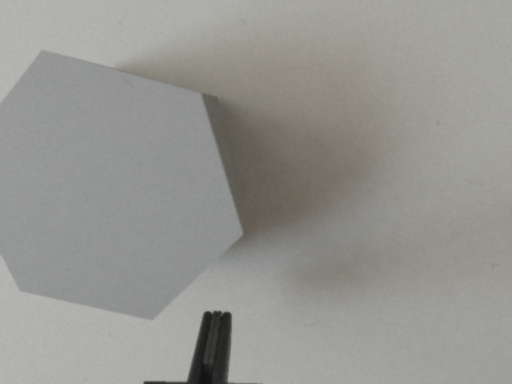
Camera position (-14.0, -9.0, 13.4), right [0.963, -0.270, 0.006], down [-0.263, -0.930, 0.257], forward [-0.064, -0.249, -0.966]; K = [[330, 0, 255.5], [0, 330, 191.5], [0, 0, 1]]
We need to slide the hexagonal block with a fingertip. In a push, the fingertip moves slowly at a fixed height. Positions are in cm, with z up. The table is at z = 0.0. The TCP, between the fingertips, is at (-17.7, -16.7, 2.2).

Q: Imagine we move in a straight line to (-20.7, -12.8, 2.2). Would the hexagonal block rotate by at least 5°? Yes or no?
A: Yes

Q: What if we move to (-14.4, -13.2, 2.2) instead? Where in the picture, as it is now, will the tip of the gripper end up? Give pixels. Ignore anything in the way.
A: (275, 224)
